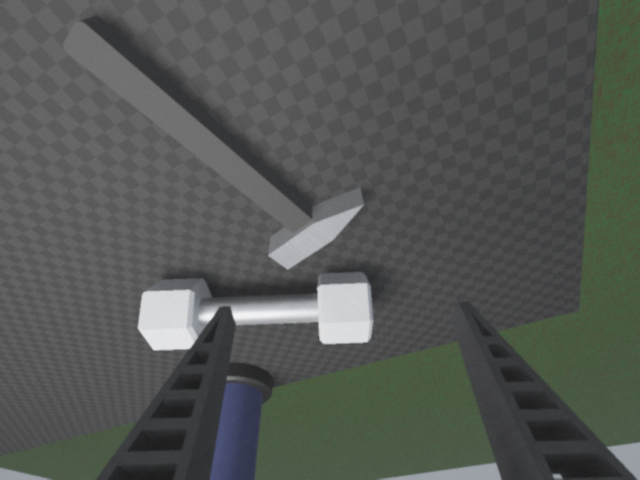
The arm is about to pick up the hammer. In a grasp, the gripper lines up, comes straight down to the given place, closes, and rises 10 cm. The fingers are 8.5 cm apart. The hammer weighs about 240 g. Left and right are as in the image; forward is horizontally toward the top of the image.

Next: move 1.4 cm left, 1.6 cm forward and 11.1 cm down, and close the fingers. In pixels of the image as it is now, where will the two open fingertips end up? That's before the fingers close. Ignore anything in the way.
(237, 145) and (378, 142)

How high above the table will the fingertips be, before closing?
1.1 cm

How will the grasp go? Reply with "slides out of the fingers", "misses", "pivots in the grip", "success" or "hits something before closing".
hits something before closing
